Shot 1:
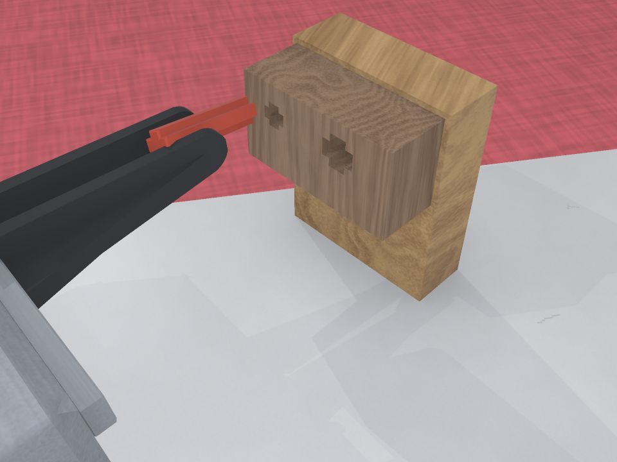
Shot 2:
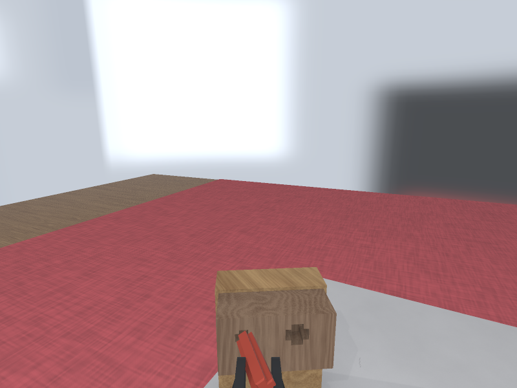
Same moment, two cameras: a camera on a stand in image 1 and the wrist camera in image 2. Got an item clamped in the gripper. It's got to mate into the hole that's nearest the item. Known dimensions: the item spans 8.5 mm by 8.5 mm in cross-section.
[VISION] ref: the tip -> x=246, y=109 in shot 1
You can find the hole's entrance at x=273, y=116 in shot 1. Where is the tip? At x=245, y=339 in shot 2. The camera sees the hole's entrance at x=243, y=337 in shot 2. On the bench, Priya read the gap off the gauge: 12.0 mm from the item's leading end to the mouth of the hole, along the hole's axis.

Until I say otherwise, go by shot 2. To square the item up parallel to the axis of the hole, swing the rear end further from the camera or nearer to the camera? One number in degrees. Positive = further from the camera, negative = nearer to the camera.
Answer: 13
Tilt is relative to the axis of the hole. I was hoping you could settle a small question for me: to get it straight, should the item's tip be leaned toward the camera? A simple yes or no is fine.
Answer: Yes
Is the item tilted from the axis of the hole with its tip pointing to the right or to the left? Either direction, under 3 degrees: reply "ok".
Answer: Left
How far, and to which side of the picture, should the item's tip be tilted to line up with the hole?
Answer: 9° to the right
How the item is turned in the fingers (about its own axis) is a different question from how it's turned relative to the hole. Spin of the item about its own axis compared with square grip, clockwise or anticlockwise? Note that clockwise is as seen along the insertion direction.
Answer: Anticlockwise
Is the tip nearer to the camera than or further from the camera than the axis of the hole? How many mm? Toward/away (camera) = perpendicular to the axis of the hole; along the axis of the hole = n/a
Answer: 8.6 mm nearer
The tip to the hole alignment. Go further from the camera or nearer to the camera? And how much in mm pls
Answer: 8.6 mm further
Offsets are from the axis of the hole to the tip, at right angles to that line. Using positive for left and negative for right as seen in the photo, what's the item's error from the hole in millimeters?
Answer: -1.0 mm
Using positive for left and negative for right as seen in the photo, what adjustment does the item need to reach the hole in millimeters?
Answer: +1.0 mm
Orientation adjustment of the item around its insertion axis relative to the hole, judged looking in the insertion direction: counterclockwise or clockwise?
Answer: clockwise
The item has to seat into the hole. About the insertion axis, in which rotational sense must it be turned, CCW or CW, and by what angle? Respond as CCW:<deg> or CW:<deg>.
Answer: CW:27
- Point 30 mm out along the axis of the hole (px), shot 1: x=202, y=155
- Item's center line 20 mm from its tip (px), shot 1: x=203, y=127
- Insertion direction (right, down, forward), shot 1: [0.71, -0.48, 0.51]
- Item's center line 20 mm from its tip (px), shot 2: x=254, y=362
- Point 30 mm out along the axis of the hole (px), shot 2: x=245, y=386
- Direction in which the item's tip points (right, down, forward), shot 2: [-0.23, 0.00, 0.97]
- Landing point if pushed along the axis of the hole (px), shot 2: x=245, y=323
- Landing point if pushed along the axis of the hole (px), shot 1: x=274, y=95
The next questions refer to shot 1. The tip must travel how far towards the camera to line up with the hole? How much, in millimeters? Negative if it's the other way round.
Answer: -6.3
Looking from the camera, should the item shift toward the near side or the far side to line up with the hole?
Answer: Far side
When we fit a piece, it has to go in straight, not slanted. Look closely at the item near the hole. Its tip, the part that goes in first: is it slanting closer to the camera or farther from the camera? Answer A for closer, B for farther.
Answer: B
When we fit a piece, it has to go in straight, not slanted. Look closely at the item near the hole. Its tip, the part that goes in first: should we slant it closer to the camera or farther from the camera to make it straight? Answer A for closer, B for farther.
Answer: A
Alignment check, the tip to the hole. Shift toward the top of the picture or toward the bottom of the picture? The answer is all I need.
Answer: Down
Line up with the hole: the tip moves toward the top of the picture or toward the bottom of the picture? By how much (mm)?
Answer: 5.9 mm down
